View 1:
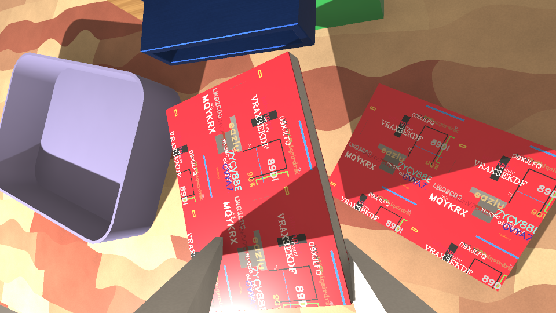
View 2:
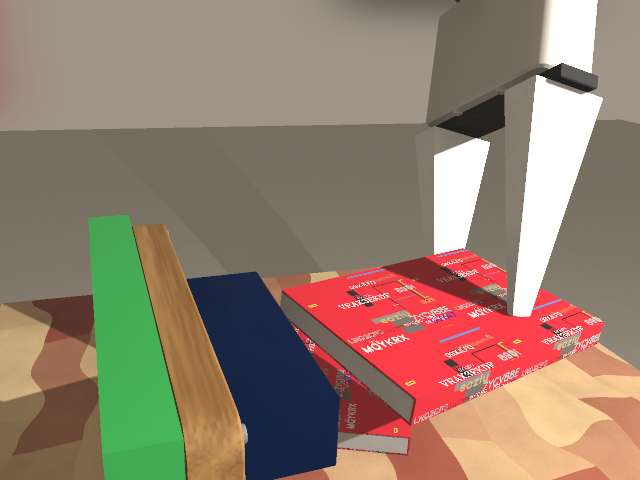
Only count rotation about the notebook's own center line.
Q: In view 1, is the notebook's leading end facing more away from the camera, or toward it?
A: away

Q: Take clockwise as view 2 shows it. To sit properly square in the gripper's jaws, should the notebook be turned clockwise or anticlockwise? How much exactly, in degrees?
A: anticlockwise, 30°

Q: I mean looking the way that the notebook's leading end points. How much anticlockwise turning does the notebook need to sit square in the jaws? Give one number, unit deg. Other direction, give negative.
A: -30

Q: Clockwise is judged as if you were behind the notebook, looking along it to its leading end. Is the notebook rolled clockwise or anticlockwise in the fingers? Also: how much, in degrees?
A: anticlockwise, 30°

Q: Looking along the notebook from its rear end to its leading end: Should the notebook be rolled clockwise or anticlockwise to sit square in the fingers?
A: clockwise
